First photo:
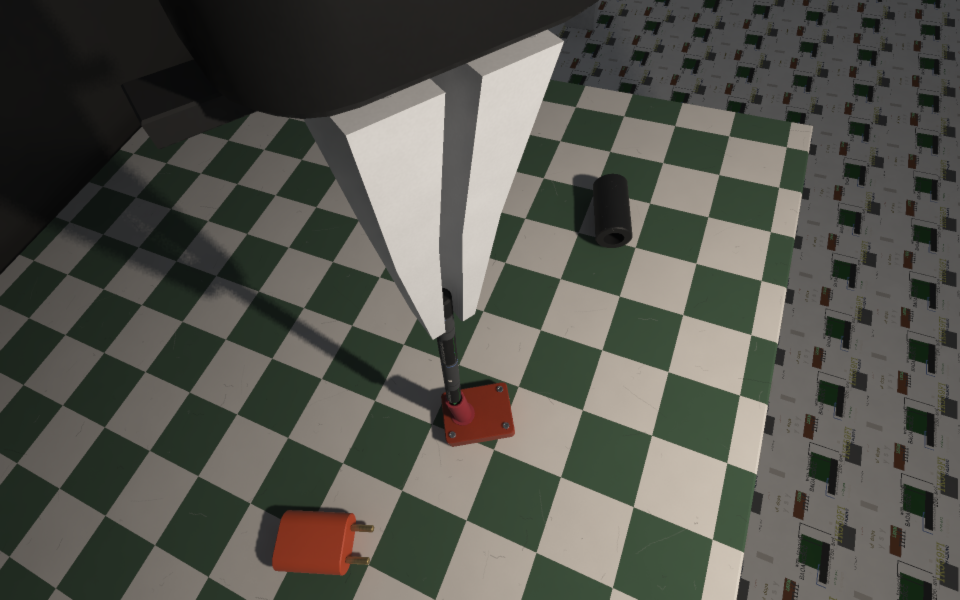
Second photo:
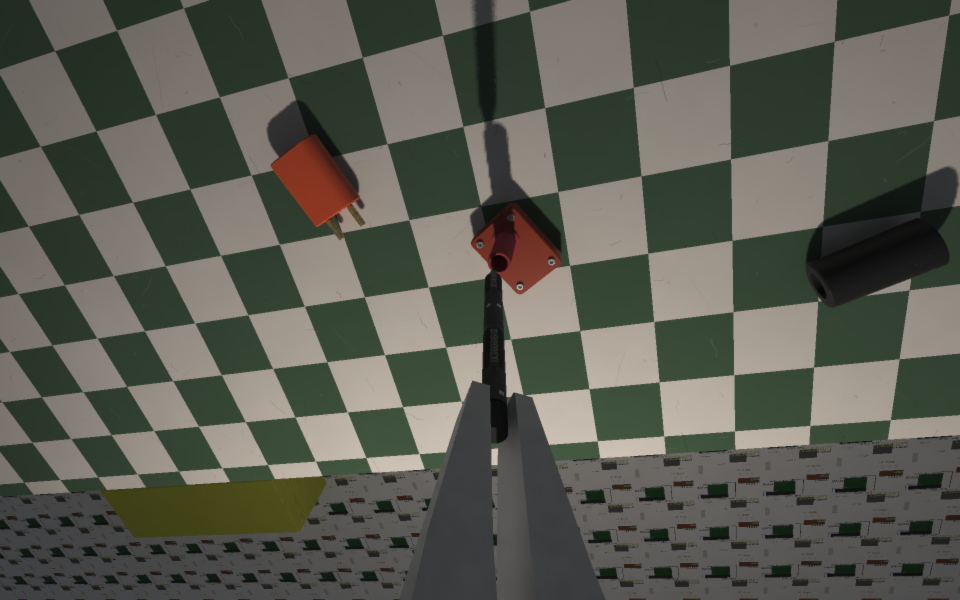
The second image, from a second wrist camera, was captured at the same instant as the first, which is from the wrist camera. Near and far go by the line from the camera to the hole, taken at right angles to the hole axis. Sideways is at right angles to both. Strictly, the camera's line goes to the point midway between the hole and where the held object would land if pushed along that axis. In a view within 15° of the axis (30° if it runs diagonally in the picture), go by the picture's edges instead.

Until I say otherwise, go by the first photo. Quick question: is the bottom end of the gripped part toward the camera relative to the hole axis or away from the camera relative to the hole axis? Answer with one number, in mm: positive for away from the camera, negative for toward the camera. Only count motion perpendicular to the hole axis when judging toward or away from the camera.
-4.1

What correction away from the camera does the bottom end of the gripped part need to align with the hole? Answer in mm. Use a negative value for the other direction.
4.1

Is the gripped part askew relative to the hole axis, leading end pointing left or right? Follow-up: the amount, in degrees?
8 deg left

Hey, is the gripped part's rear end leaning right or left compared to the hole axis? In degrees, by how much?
8 deg right
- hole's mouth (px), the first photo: [454, 398]
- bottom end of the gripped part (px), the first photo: [454, 404]
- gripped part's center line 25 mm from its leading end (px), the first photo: [453, 389]
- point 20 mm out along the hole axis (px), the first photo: [449, 388]
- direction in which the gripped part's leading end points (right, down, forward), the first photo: [0.00, 0.53, 0.85]
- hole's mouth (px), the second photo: [499, 263]
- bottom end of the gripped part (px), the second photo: [493, 268]
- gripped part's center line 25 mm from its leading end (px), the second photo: [493, 288]
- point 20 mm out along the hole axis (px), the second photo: [494, 276]
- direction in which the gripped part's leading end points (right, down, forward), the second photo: [0.02, -0.47, 0.88]
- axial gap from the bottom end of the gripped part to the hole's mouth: 1.2 mm
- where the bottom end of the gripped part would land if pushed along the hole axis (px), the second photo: [493, 268]
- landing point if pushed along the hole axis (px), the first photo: [455, 404]

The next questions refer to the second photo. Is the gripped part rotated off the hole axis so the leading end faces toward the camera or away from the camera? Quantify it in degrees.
1 deg toward

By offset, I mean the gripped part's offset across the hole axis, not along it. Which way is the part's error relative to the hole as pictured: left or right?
Left

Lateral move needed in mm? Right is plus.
2.1 mm
